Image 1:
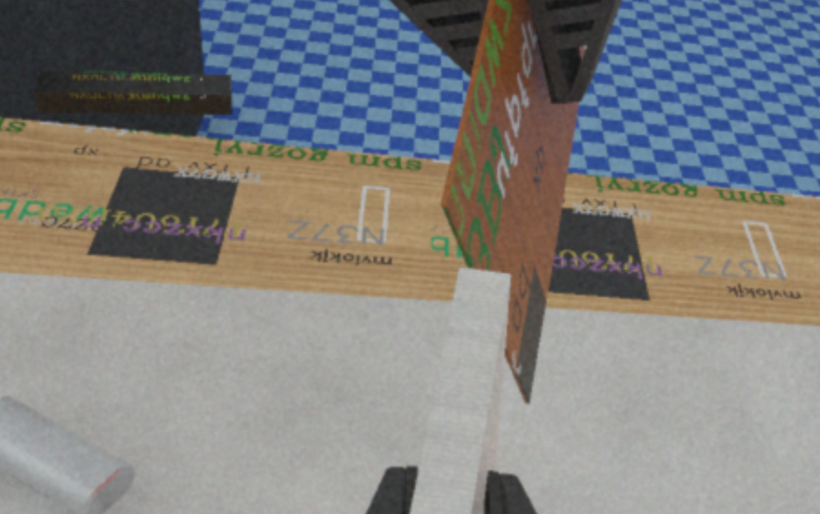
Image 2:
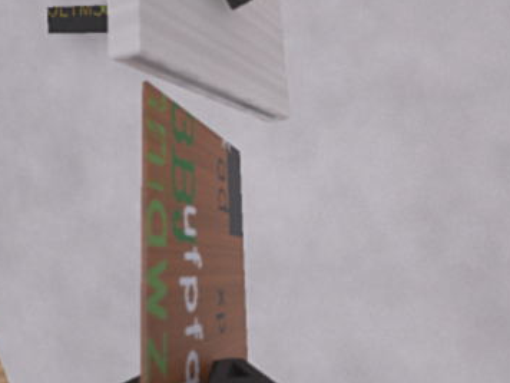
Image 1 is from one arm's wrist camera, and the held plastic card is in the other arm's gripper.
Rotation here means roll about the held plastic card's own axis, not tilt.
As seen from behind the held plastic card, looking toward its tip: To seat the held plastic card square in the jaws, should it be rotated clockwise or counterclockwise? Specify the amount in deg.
clockwise, 6°
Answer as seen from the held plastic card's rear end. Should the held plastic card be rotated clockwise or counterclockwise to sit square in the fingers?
clockwise
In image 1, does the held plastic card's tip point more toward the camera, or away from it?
toward
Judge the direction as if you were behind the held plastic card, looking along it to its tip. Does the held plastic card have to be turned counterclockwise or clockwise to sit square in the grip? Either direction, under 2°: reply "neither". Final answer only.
clockwise
